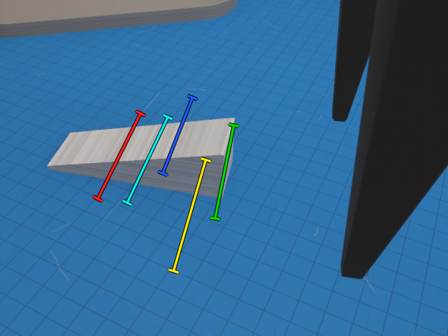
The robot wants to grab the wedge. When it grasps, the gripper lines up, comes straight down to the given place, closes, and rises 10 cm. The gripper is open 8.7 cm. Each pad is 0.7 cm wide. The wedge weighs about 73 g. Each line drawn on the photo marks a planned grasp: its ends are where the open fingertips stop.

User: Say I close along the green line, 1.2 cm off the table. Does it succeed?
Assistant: Yes
